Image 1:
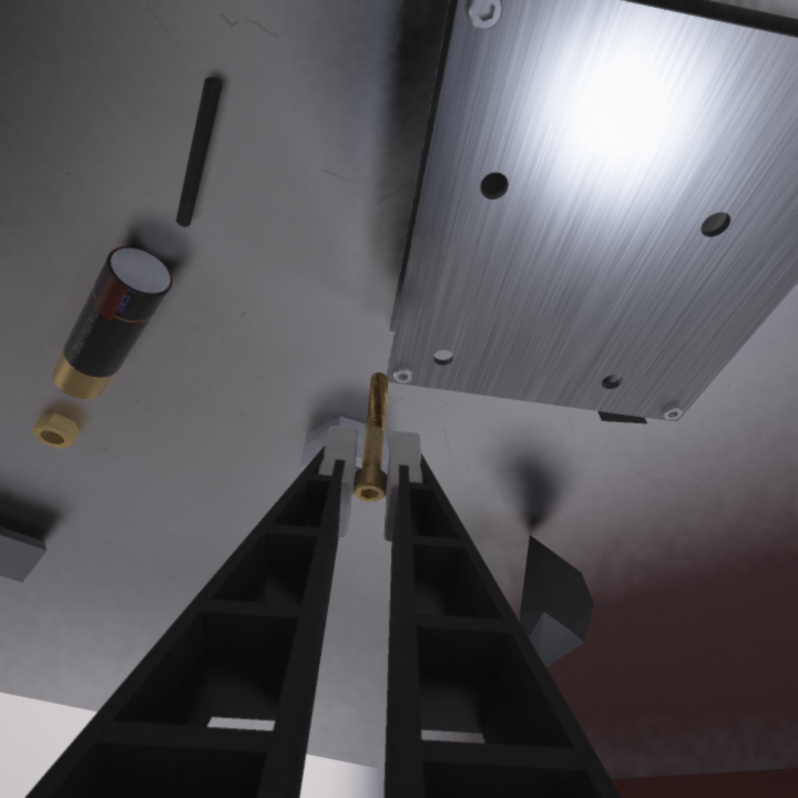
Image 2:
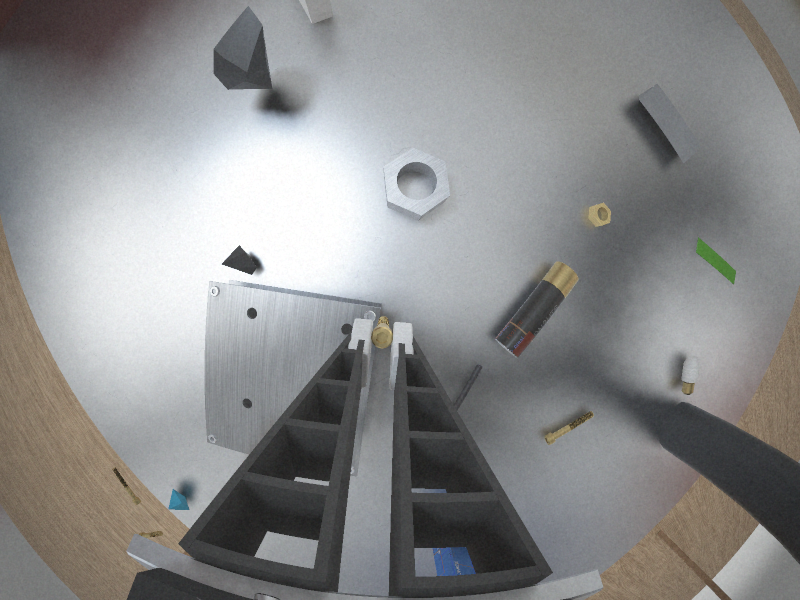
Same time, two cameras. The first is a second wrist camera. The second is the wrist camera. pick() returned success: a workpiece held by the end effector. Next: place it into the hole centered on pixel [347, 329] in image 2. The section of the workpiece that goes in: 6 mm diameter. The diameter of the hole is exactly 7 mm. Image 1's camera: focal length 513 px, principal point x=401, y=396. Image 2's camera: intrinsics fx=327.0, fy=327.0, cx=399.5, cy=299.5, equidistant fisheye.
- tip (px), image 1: x=379, y=378
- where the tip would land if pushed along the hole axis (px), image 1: x=380, y=367
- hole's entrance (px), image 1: x=443, y=357
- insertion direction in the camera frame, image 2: [-0.04, -0.08, 1.00]

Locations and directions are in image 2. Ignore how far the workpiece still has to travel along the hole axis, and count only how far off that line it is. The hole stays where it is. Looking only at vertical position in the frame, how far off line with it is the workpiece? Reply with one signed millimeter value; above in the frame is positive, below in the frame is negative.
+5.4 mm

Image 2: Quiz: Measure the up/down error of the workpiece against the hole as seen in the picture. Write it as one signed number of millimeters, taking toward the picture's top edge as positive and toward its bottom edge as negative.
+5.4 mm
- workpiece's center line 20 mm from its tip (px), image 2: x=382, y=327
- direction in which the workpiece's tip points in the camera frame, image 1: [0.03, -0.73, 0.68]
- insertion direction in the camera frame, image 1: [0.04, -0.73, 0.68]

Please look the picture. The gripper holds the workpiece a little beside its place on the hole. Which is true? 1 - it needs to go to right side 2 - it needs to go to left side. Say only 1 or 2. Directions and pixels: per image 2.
2

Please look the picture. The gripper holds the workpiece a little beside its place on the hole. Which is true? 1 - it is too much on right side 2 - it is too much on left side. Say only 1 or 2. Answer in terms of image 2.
1
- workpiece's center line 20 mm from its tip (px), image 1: x=375, y=423

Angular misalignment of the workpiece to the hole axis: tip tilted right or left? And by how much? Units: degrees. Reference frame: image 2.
0 deg
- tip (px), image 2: x=383, y=321
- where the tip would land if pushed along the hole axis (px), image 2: x=383, y=320
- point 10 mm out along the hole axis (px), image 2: x=344, y=332
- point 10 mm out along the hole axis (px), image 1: x=443, y=379

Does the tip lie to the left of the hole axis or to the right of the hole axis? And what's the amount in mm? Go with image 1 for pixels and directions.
21.0 mm left

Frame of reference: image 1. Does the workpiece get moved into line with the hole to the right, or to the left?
right

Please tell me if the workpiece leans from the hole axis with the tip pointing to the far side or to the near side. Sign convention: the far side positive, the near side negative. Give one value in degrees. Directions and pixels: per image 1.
0
